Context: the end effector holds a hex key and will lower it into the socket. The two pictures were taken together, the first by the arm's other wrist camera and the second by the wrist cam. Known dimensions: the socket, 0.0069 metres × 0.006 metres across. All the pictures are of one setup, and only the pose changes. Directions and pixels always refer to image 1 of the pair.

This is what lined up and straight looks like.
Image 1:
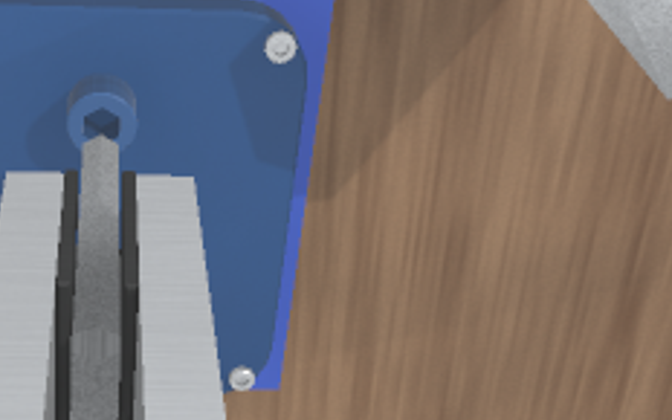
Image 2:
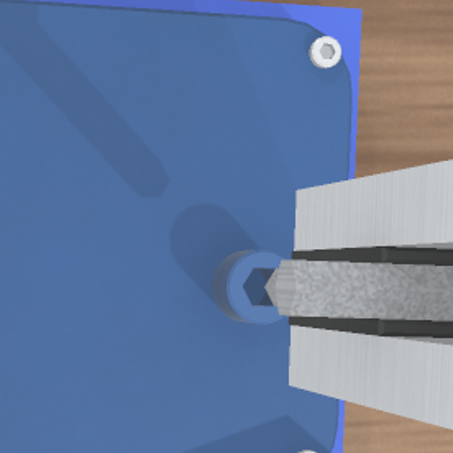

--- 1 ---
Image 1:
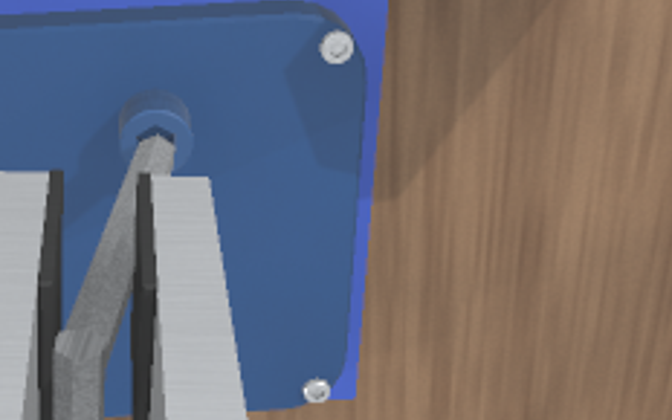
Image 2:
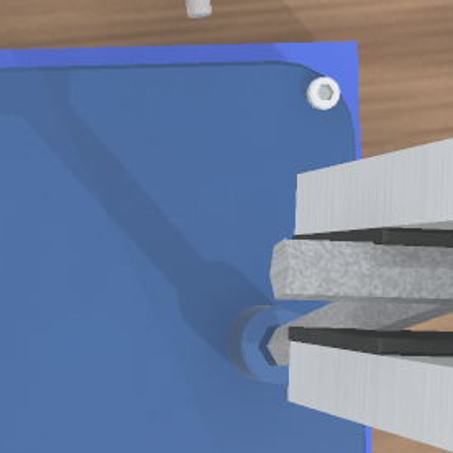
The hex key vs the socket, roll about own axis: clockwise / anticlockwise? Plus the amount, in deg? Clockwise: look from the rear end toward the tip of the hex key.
Clockwise, 5°
